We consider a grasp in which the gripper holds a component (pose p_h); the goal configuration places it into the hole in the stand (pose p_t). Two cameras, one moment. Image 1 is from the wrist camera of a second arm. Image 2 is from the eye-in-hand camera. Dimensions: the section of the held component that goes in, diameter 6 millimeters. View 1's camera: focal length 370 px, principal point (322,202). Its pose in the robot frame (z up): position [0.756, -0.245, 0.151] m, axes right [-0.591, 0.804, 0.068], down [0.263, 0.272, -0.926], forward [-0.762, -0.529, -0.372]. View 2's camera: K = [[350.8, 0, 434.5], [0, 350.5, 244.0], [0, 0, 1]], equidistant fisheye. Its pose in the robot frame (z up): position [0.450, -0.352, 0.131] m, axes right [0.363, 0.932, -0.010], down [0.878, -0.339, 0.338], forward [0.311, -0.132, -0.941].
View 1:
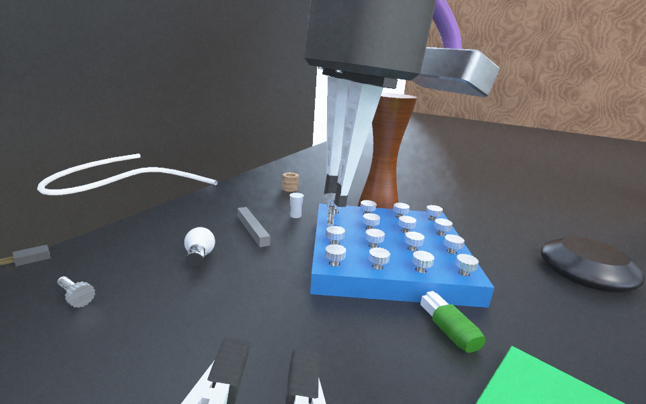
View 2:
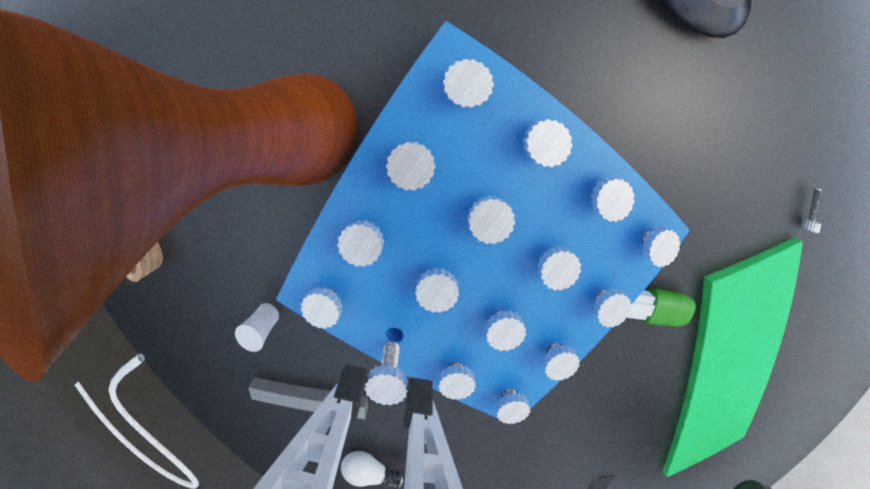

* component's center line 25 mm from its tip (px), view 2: (386,389)
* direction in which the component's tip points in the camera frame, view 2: [-0.03, -0.33, 0.94]
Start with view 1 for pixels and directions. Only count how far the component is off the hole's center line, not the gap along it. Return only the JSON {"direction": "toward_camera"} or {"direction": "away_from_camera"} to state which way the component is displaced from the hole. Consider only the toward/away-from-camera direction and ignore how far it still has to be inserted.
{"direction": "toward_camera"}
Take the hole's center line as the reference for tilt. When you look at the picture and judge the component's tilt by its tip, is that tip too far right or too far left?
The tip is too far left.
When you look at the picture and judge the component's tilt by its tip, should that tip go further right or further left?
The tip should go further right.
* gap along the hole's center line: 2 mm
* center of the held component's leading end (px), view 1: (329,224)
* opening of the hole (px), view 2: (394,335)
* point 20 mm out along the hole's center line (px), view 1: (336,204)
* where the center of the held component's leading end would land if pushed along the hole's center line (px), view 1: (329,226)
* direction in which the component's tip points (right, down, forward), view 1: [-0.10, 0.91, 0.39]
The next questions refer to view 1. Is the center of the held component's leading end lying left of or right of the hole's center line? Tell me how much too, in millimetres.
left, 4 mm
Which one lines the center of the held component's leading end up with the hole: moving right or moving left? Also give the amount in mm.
right, 4 mm
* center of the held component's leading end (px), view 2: (391,347)
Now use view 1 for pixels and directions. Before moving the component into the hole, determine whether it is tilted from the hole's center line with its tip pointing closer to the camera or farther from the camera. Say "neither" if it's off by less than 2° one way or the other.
neither
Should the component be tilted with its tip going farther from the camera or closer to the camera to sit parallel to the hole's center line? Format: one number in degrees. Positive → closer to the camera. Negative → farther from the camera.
1
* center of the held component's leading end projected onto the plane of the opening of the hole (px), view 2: (392,344)
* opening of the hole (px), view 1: (334,226)
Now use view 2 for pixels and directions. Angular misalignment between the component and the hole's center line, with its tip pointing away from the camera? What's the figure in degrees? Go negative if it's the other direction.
1
